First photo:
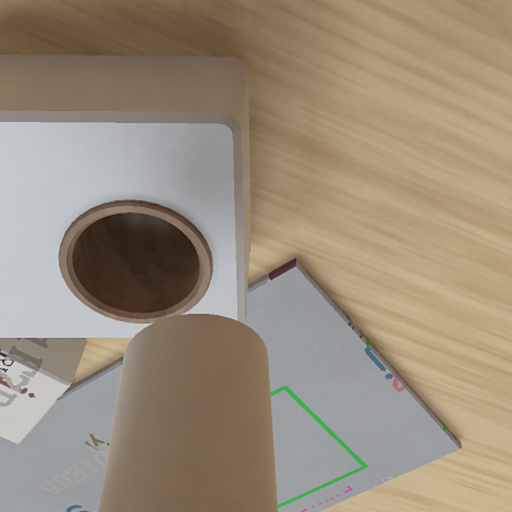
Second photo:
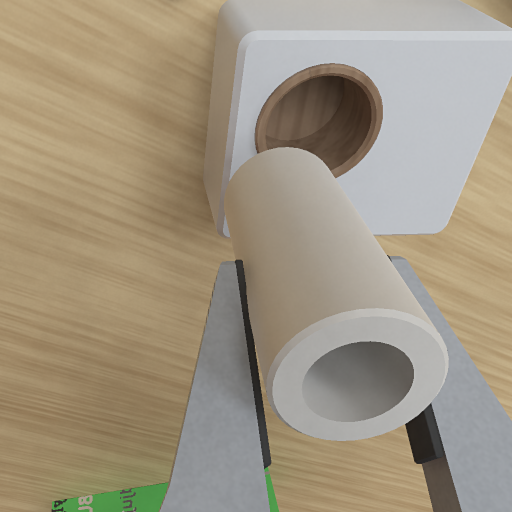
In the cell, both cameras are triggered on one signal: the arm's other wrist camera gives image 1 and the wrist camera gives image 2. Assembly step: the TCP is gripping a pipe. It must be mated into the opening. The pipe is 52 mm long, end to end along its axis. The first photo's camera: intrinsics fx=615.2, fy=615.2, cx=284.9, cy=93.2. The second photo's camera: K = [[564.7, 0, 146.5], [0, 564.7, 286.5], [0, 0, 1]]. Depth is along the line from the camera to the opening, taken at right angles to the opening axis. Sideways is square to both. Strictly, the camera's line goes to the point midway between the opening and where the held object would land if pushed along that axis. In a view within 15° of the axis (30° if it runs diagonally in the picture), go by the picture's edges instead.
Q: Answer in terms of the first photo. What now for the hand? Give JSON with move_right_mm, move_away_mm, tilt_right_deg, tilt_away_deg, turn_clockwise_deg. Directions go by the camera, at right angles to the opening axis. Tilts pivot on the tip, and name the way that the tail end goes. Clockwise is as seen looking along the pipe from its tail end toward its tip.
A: {"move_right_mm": -13.6, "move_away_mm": 6.7, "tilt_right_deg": -6, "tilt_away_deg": -5, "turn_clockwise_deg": 0}
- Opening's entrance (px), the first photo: (135, 267)
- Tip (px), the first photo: (196, 361)
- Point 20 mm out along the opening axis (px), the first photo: (108, 352)
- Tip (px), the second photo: (279, 200)
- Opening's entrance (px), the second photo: (319, 130)
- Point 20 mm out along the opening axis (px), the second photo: (348, 173)
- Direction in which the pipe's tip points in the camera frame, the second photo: [0.01, -0.56, 0.83]
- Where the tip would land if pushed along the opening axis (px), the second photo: (253, 143)
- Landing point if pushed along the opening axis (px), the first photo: (212, 254)
